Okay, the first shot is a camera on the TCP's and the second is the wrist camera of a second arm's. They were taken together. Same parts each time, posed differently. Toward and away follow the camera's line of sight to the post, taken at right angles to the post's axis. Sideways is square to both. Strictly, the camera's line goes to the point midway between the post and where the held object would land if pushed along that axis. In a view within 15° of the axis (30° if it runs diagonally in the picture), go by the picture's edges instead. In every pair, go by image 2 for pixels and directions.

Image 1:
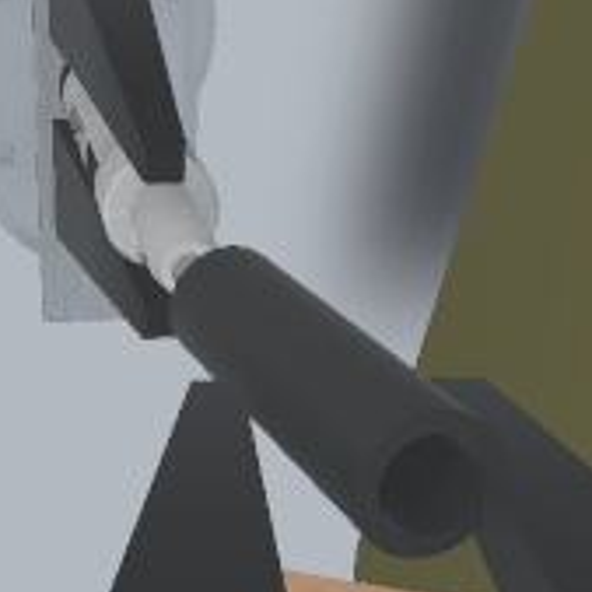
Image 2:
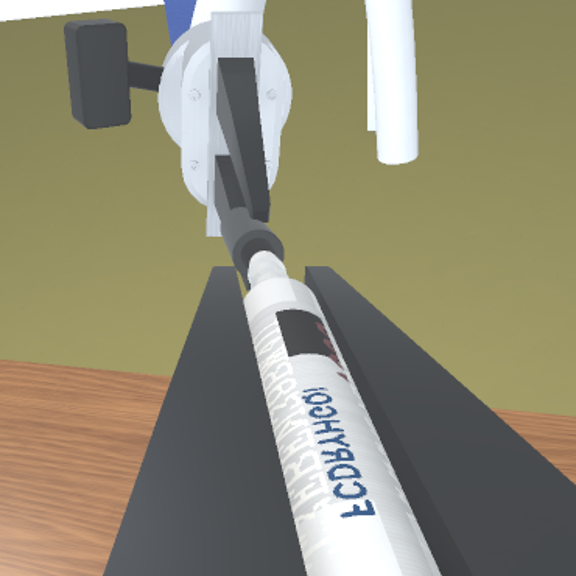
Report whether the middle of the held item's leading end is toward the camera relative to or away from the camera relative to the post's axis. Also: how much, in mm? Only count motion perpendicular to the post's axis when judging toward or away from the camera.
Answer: Away, 2 mm

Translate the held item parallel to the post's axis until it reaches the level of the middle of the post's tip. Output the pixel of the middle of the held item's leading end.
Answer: x=263, y=273

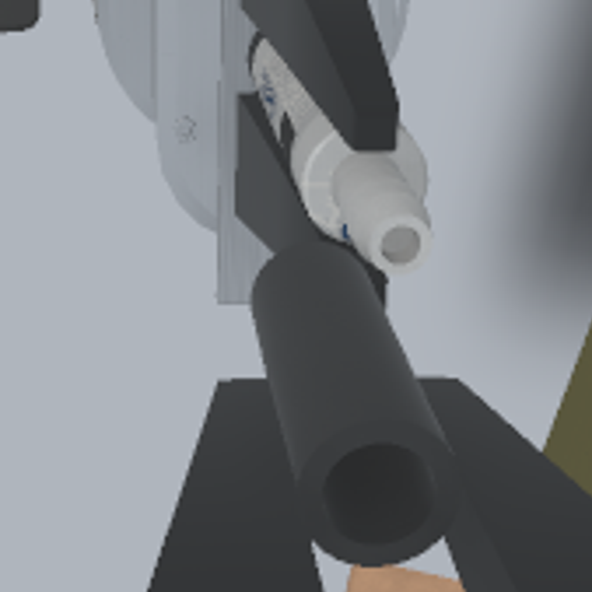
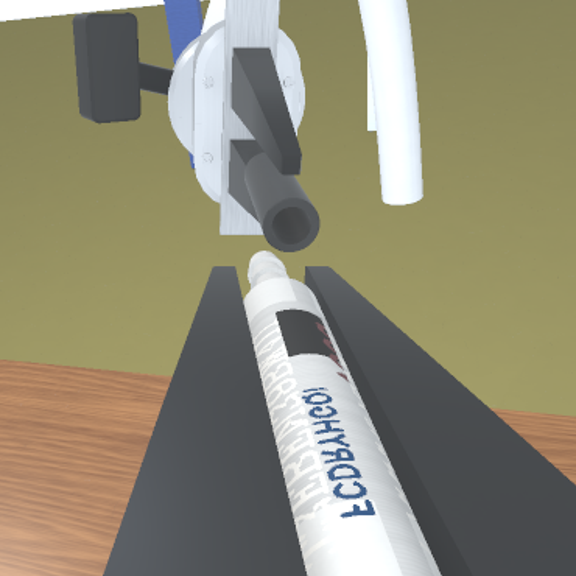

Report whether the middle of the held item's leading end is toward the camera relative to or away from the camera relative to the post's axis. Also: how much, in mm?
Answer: Toward, 7 mm

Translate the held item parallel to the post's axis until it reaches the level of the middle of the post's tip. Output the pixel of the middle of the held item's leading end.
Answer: x=291, y=226

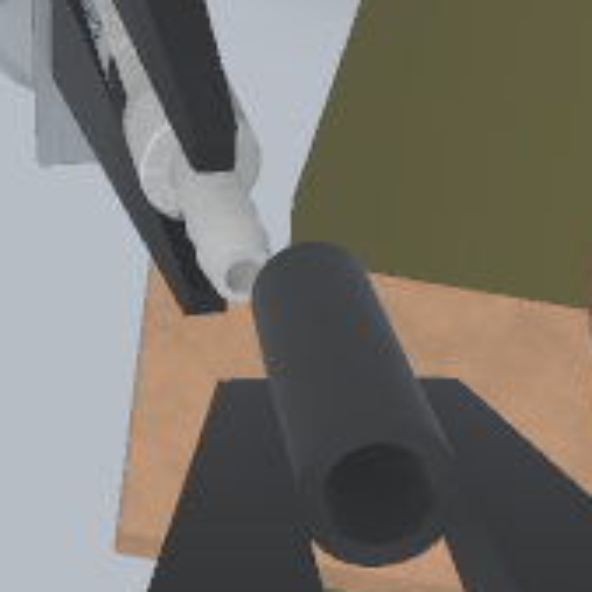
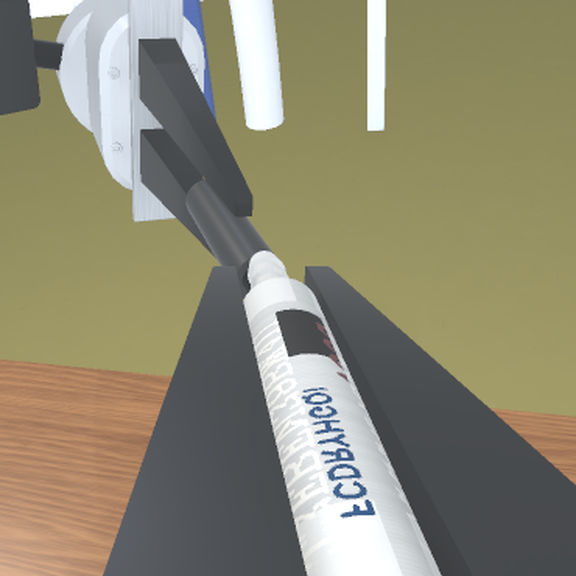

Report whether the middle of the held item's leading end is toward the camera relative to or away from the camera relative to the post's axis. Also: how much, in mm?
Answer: Away, 6 mm

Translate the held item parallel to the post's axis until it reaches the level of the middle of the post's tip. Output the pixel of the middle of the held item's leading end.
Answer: x=261, y=288

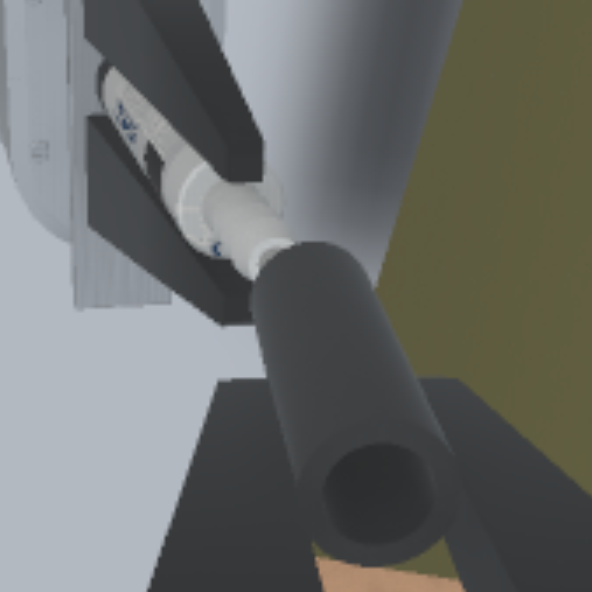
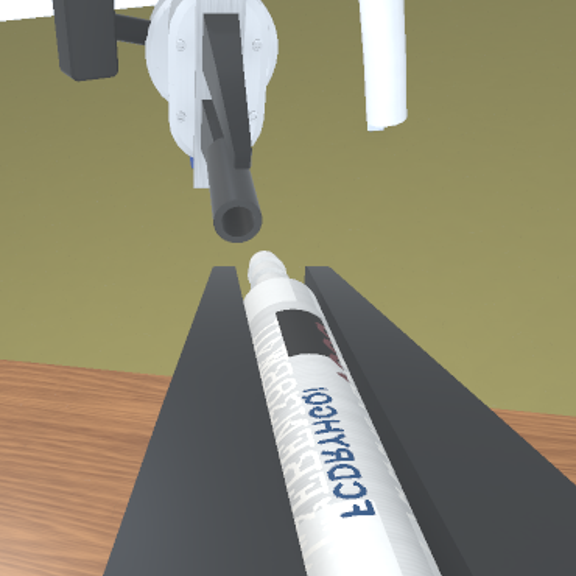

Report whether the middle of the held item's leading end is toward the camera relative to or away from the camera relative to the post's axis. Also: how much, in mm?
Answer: Toward, 4 mm

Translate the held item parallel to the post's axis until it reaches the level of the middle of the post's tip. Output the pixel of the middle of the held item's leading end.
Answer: x=246, y=255

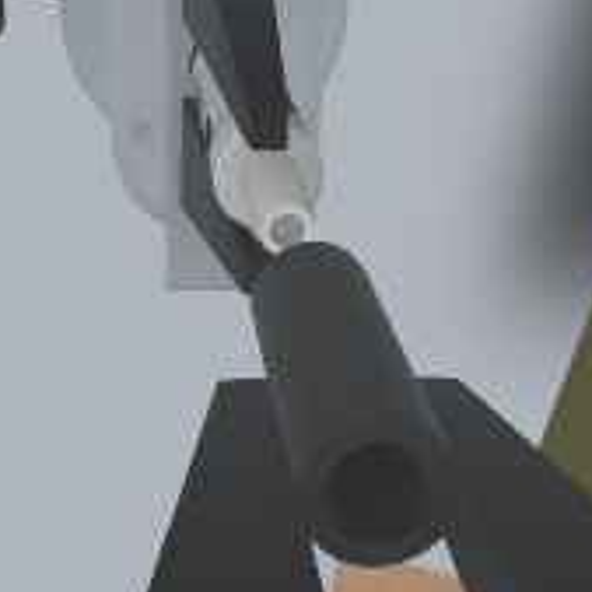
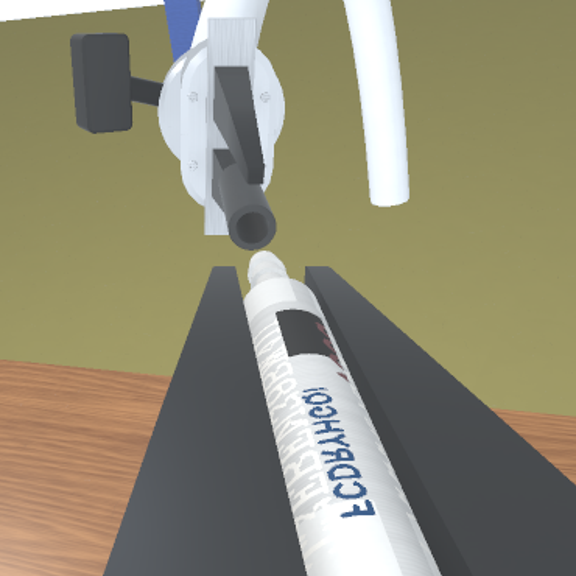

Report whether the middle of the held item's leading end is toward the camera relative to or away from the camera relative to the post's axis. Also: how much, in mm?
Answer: 0 mm

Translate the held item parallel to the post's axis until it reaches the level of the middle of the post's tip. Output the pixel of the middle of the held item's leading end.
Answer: x=263, y=264

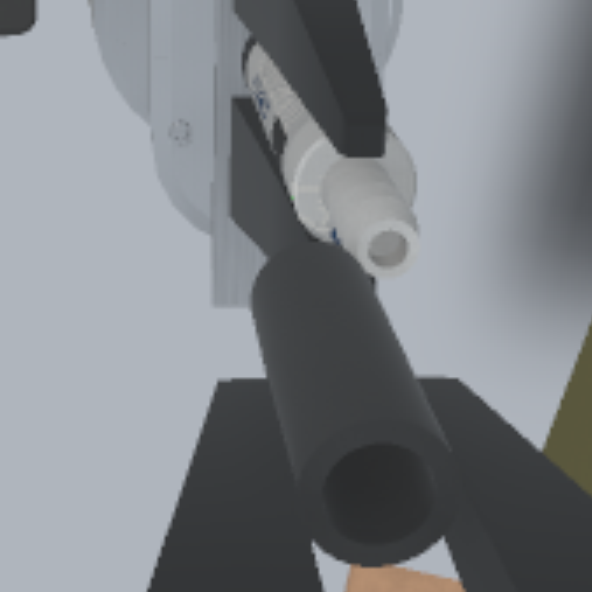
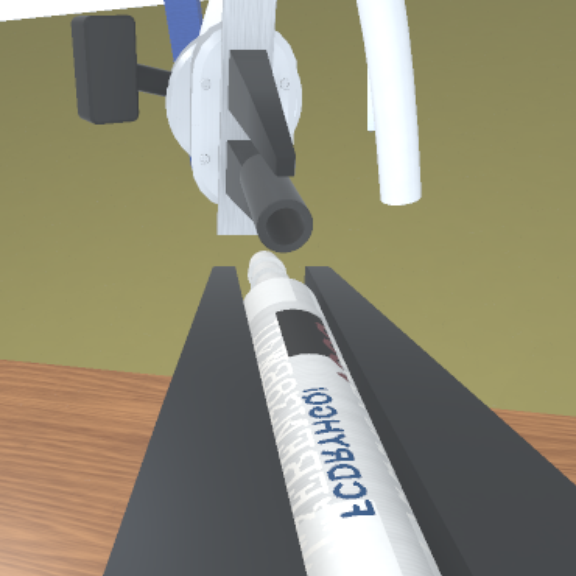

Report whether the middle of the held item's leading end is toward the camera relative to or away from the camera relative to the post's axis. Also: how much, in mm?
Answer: Toward, 6 mm

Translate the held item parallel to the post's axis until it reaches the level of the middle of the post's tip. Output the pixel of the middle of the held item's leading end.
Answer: x=286, y=229
